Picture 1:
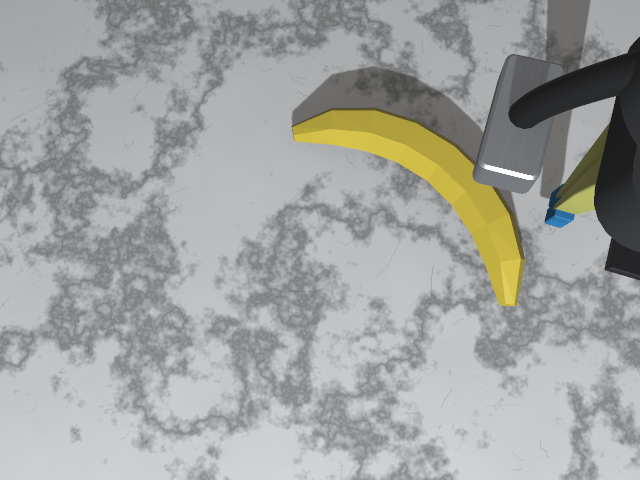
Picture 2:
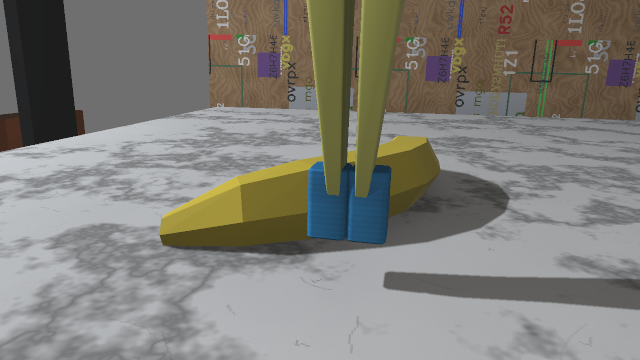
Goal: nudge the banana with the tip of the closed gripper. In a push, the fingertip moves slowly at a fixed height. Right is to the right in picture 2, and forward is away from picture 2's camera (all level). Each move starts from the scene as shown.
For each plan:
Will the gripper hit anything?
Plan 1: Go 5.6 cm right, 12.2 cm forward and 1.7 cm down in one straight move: Yes.
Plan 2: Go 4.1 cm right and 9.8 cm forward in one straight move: Yes.
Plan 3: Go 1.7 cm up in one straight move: No.
